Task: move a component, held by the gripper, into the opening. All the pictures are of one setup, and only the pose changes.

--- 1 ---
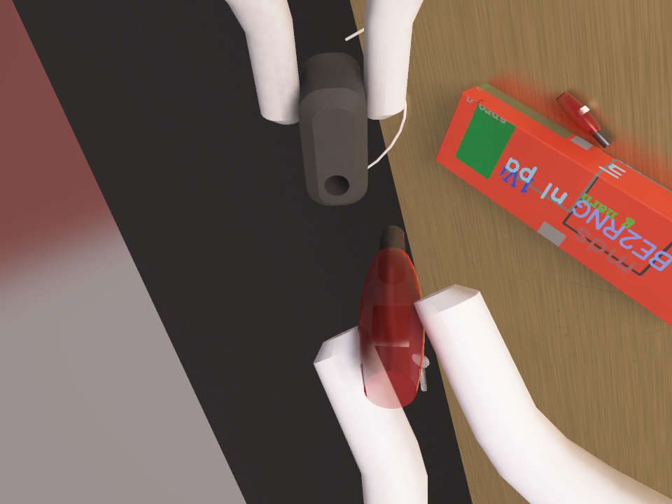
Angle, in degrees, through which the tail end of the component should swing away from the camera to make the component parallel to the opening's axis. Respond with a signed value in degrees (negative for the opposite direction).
14
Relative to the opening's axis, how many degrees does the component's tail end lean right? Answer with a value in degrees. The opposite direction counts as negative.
-6
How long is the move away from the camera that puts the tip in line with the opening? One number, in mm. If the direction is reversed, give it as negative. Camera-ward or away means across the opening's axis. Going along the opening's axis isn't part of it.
-4.6
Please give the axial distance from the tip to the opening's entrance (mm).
10.8

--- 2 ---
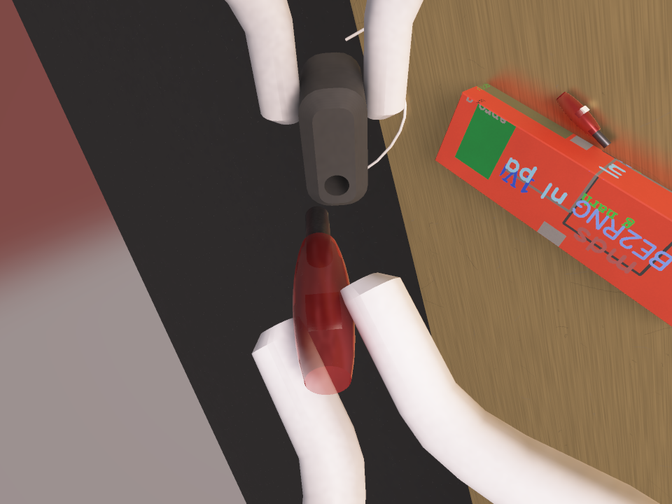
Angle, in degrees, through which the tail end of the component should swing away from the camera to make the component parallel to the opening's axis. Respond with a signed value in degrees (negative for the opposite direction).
5
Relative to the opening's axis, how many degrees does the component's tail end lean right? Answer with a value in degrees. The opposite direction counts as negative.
2
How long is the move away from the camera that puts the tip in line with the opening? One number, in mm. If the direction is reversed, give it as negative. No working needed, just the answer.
-2.7
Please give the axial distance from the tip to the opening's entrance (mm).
5.5

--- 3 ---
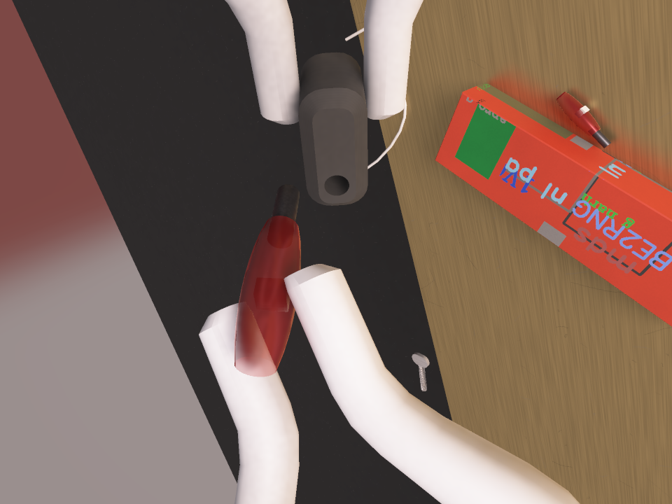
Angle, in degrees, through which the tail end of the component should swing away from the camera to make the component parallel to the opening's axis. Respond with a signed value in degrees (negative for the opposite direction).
-5
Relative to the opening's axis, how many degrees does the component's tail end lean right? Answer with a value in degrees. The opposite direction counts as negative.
-5
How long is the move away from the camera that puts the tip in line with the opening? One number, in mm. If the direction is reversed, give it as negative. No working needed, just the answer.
-1.6
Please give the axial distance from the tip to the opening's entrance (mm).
0.4

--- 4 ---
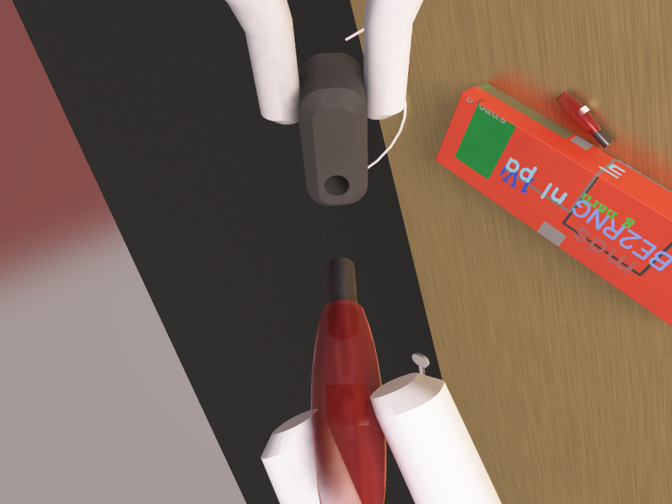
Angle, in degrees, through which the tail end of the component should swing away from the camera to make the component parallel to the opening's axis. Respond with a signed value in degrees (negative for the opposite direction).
0
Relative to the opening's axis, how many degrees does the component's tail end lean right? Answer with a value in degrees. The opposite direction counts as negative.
0
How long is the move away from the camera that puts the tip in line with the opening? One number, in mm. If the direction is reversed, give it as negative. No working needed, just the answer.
0.0
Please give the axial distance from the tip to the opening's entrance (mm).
21.5

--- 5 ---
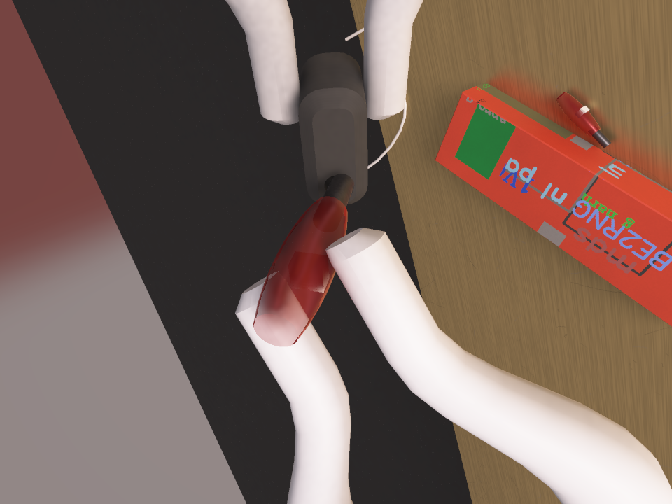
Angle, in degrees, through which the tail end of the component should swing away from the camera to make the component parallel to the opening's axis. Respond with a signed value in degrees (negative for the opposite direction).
6
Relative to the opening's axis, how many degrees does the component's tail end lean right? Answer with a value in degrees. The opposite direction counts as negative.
-15
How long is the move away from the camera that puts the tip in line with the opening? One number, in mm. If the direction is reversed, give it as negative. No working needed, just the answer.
2.1
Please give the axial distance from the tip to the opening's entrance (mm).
2.4

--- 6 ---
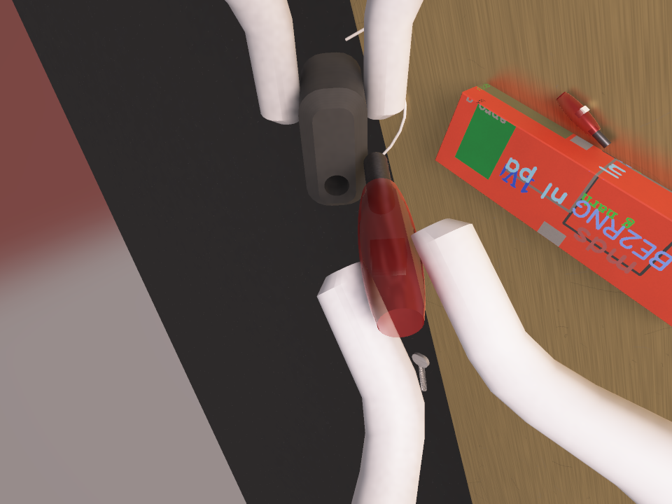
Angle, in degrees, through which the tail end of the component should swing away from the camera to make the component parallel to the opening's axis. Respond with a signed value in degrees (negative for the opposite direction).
0
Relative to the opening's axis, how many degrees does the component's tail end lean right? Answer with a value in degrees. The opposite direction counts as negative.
0
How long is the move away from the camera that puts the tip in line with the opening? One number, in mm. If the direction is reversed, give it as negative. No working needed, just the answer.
4.8
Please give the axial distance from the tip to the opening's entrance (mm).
0.6

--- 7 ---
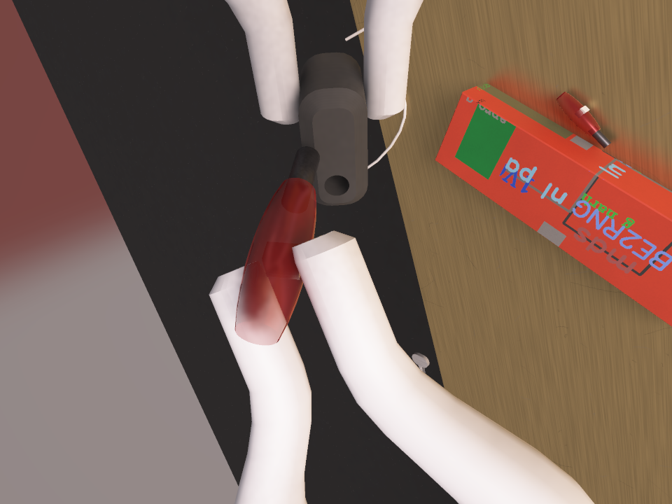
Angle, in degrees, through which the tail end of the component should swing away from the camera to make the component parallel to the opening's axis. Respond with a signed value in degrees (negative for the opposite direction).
-6
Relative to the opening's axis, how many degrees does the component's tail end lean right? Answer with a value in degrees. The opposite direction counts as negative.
-10
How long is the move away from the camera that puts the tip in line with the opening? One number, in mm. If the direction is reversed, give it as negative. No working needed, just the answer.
7.0
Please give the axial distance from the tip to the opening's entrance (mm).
0.6

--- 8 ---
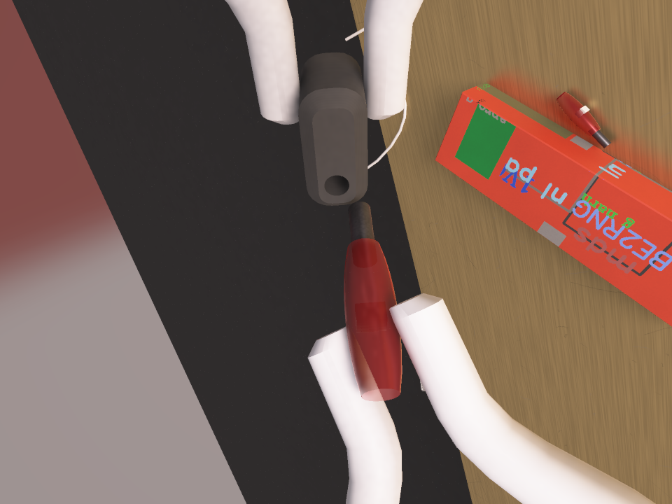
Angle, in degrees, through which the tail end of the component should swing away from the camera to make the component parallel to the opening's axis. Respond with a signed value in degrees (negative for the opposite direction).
-12
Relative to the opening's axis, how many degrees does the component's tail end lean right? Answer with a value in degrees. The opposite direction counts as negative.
1
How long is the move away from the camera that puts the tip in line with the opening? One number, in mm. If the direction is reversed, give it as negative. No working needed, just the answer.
-4.8
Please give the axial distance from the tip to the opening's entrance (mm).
1.4
